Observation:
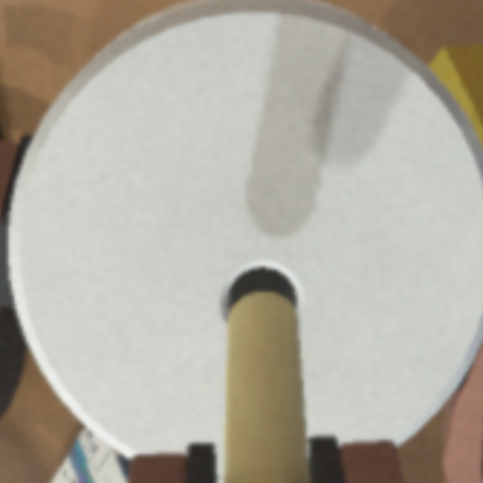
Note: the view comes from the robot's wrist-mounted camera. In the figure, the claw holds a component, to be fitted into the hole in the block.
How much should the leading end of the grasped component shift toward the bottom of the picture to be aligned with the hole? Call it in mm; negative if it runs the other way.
-0.1
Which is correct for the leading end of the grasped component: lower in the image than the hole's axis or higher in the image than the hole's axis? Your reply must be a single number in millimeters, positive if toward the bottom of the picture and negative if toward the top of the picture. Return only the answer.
+0.1
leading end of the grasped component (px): (263, 325)
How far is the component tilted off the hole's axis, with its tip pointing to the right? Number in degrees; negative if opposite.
+0.5
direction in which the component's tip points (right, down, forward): [0.00, -0.51, 0.86]
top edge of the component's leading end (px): (263, 291)
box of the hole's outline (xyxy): [227, 268, 297, 338]
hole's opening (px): (262, 303)
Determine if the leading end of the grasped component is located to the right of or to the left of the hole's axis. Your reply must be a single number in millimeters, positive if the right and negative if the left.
-0.1
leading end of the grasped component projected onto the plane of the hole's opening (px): (261, 304)
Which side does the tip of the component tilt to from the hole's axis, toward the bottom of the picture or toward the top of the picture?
up
